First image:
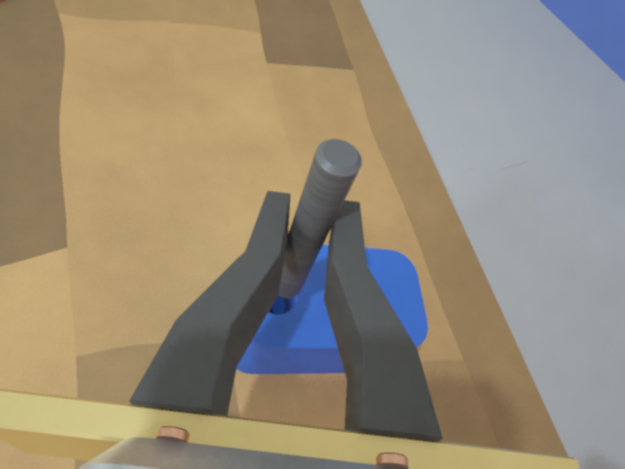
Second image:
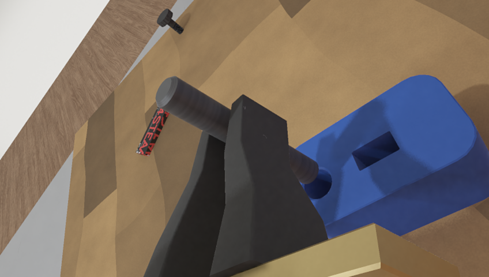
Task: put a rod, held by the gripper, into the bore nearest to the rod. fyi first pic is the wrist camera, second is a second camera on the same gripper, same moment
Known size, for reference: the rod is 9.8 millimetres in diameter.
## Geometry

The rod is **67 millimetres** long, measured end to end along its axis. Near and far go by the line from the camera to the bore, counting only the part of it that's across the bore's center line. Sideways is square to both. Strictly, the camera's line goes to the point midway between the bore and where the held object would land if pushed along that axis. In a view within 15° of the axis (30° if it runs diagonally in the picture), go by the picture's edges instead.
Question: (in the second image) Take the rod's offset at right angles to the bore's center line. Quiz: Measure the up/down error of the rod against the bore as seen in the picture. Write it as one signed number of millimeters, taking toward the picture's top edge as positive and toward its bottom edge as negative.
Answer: +1.8 mm

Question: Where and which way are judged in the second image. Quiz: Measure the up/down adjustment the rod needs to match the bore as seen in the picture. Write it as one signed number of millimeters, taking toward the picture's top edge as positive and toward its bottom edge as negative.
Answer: -1.8 mm

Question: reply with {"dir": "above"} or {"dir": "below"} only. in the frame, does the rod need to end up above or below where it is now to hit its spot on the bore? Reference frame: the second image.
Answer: {"dir": "below"}

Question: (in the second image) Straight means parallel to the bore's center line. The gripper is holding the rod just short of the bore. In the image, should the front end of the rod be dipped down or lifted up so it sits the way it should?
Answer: down

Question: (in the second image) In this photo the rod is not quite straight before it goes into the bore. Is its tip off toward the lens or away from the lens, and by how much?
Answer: Toward the lens, 3°

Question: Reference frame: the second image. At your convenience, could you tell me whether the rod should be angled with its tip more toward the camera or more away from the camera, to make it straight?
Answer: Away
